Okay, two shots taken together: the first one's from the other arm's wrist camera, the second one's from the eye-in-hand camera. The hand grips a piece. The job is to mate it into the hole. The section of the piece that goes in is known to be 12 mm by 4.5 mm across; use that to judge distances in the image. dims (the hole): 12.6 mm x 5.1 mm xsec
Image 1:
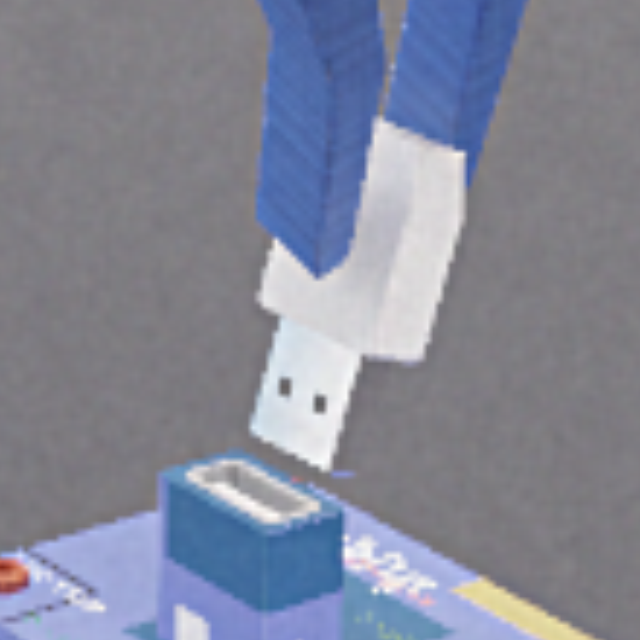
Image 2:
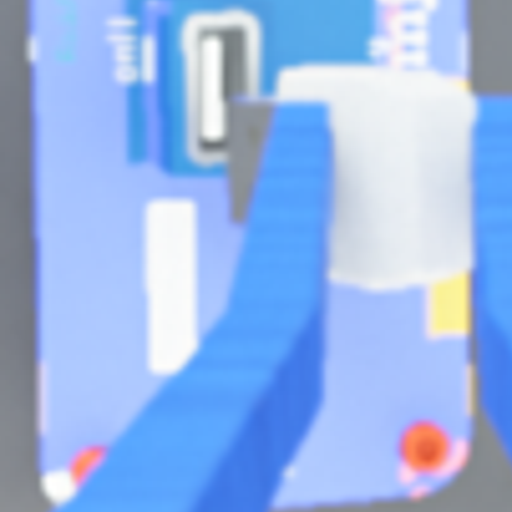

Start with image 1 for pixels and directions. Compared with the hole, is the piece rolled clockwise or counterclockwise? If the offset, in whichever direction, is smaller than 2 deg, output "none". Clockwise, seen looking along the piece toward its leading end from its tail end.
none

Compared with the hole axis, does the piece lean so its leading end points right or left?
left

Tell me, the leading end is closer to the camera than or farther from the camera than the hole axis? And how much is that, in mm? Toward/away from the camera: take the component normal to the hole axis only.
4.5 mm closer

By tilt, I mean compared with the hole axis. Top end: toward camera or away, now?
away

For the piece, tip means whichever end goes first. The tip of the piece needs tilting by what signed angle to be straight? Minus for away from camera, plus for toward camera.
-12.0°
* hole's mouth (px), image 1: (252, 491)
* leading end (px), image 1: (303, 453)
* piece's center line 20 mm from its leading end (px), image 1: (360, 252)
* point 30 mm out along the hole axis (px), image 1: (260, 198)
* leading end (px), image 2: (245, 160)
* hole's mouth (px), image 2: (222, 88)
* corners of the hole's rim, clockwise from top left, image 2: (195, 24), (247, 23), (249, 152), (197, 153)
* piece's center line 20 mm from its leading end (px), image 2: (362, 173)
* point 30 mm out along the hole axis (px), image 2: (291, 102)
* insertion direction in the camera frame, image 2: [-0.26, -0.04, 0.96]
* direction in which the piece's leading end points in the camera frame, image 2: [-0.55, -0.03, 0.84]
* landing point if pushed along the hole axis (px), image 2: (233, 155)
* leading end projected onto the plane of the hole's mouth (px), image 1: (301, 511)
